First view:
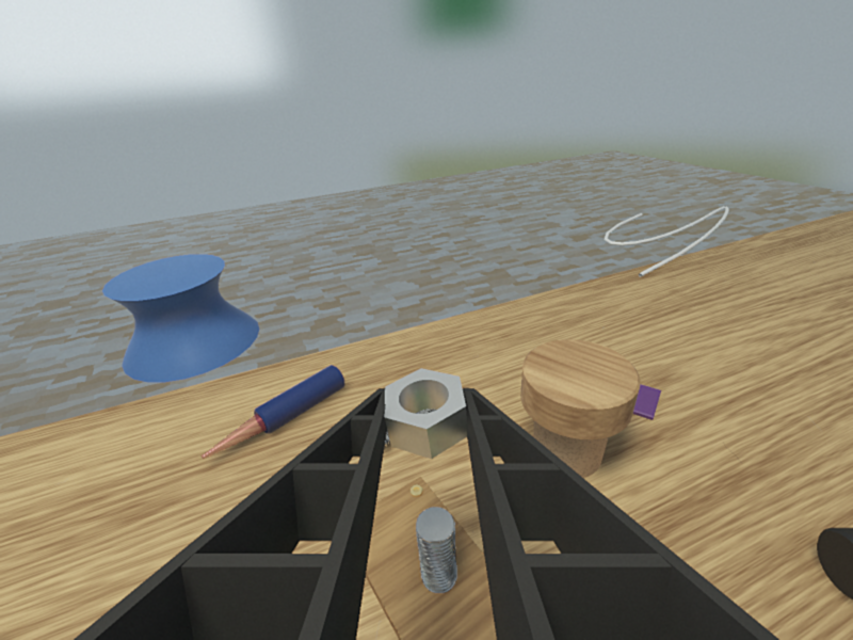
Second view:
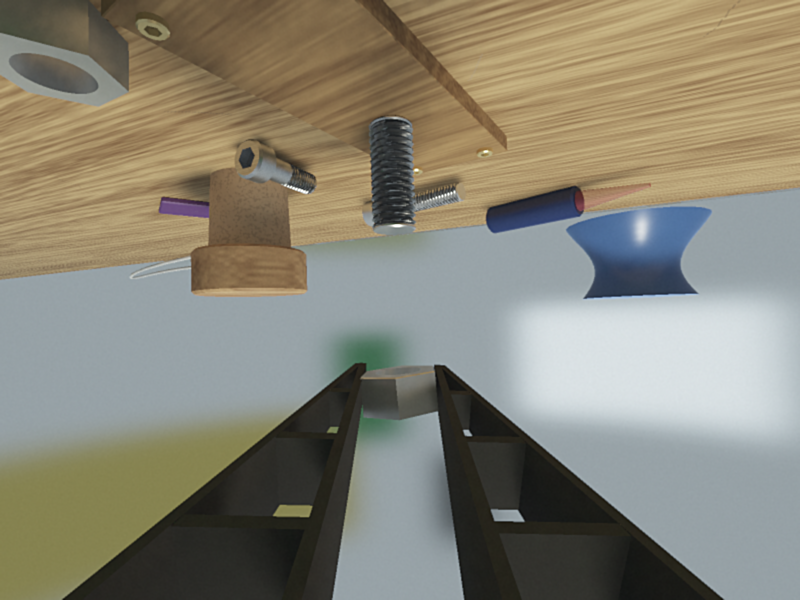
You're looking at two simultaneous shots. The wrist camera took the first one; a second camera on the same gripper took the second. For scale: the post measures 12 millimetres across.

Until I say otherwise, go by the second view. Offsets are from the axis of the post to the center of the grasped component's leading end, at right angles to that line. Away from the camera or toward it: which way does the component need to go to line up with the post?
toward

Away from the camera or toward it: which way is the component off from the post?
away

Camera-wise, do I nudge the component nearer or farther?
nearer

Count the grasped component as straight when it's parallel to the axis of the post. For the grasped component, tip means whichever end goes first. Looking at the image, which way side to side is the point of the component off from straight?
Left

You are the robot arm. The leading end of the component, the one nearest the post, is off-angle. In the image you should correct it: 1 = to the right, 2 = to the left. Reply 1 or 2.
1
